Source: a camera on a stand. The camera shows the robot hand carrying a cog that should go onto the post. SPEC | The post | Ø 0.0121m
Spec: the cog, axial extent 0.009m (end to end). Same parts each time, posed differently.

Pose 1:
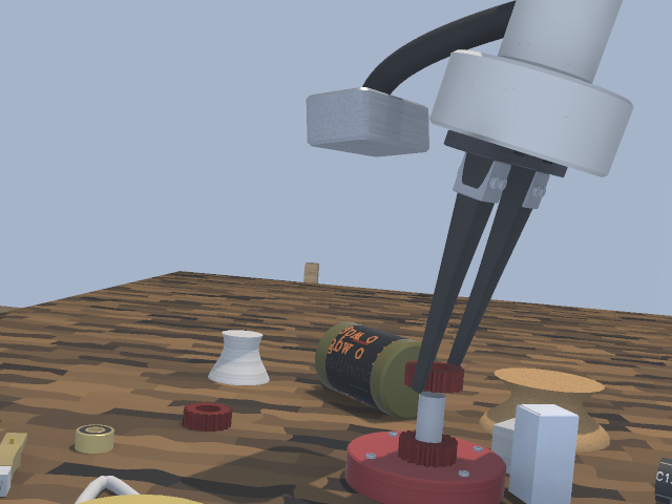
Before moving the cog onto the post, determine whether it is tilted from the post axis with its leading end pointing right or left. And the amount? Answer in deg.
0°
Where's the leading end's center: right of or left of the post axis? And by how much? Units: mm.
0.0 mm
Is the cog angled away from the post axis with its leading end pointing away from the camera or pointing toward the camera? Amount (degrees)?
0°
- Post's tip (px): (432, 394)
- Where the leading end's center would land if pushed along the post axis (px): (432, 394)

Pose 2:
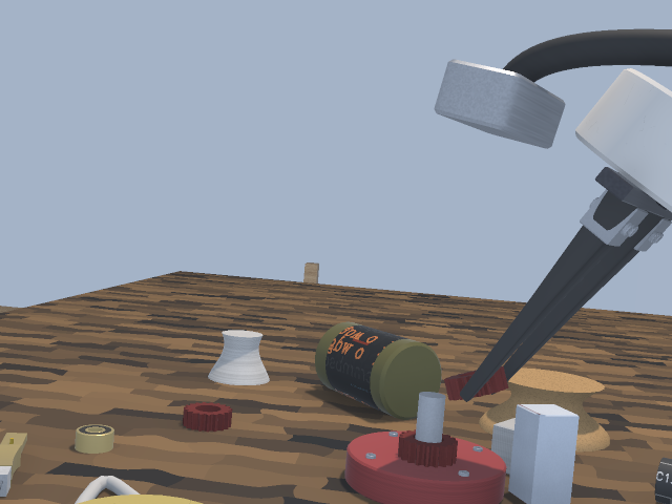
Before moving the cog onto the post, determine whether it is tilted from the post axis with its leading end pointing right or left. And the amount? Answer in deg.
Right, 19°
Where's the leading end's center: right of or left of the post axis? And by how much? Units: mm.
Right, 20.3 mm
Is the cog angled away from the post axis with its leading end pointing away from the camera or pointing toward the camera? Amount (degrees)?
Toward, 6°
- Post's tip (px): (432, 394)
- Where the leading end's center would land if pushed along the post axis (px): (477, 405)

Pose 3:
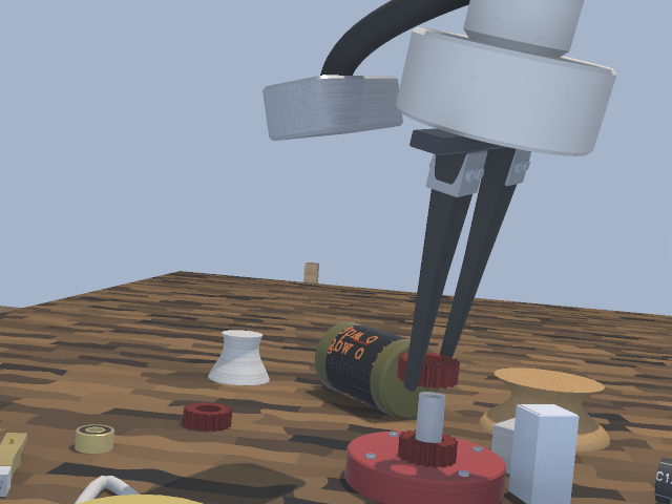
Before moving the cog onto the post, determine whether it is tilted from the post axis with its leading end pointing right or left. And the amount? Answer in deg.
Left, 1°
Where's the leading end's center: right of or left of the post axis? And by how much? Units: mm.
Left, 3.0 mm
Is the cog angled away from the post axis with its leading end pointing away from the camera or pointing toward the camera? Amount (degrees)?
Away, 4°
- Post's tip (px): (432, 394)
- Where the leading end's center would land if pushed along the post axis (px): (425, 400)

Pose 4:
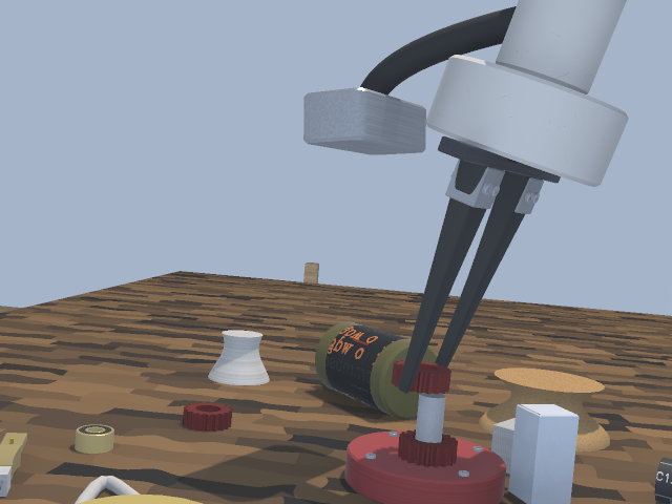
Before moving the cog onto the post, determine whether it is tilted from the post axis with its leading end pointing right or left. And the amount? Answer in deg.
Left, 2°
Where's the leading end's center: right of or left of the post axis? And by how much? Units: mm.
Left, 6.0 mm
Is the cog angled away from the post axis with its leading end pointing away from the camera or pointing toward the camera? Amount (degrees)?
Away, 1°
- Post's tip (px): (432, 394)
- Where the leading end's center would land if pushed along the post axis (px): (419, 391)

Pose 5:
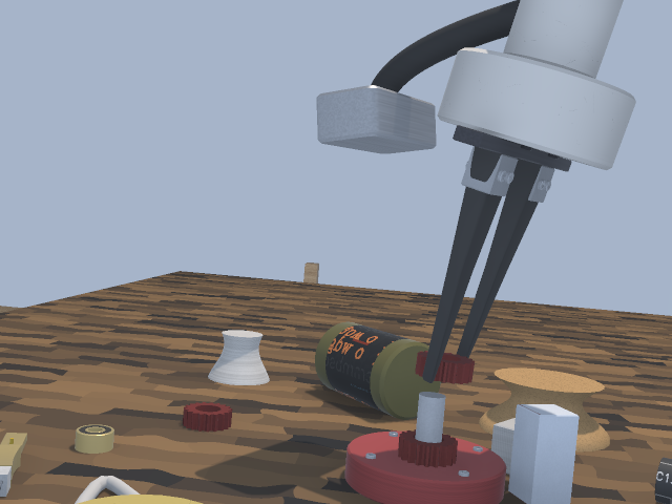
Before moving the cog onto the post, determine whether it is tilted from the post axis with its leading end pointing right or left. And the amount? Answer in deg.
Left, 3°
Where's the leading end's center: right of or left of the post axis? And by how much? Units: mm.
Right, 4.2 mm
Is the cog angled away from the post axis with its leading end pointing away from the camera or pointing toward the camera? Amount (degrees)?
Away, 1°
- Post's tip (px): (432, 394)
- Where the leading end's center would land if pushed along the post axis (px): (442, 391)

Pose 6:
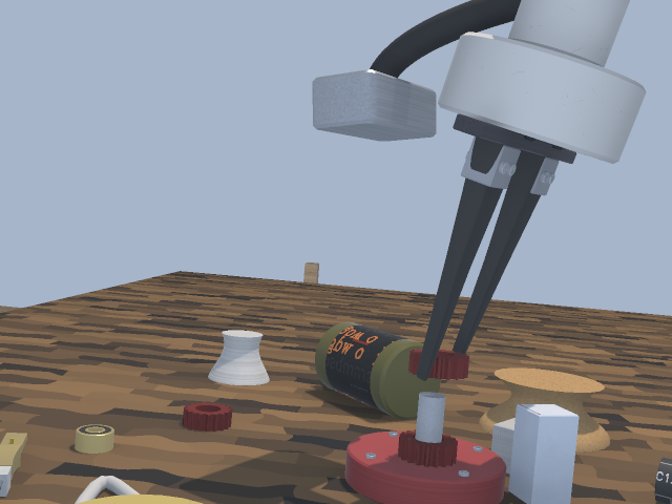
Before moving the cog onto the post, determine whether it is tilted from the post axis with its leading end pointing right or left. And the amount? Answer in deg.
Right, 1°
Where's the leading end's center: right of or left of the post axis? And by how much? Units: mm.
Right, 1.7 mm
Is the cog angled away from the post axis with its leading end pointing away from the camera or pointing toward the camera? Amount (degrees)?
Toward, 1°
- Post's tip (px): (432, 394)
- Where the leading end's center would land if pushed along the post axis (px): (436, 396)

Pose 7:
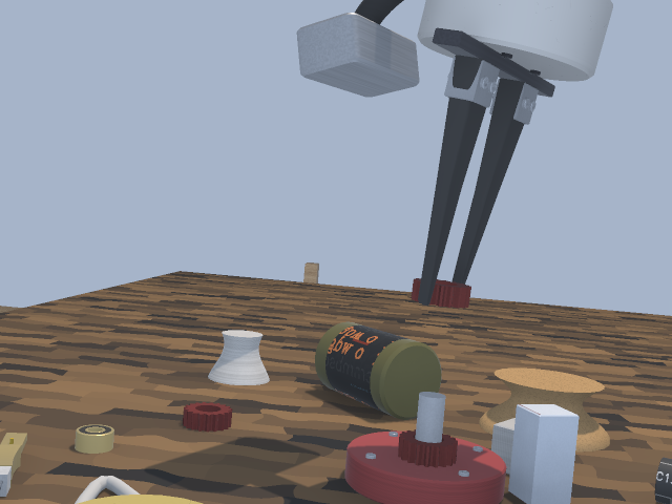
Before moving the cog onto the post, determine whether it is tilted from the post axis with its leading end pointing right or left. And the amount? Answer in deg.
Left, 2°
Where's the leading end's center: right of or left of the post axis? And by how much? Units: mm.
Left, 0.5 mm
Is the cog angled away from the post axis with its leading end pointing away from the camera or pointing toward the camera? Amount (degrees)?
Away, 1°
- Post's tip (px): (432, 394)
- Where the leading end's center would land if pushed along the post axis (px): (431, 392)

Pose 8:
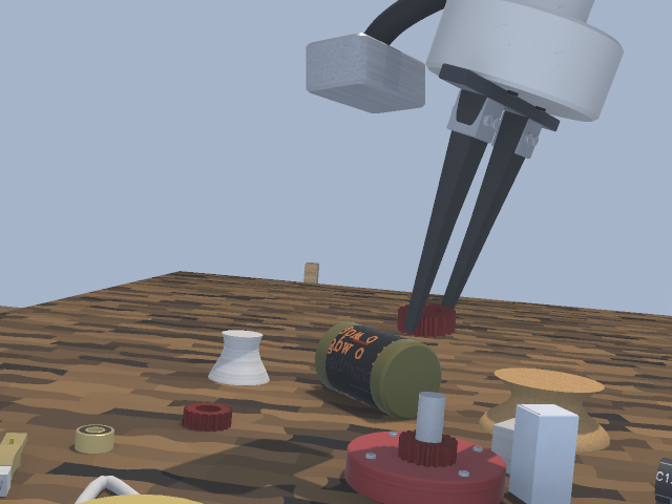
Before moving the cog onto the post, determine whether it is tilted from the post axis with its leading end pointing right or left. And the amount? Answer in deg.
Right, 4°
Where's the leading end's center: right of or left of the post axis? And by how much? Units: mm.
Left, 5.5 mm
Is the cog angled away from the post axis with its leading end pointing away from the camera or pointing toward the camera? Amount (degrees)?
Away, 8°
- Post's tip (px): (432, 394)
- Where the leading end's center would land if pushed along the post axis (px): (420, 390)
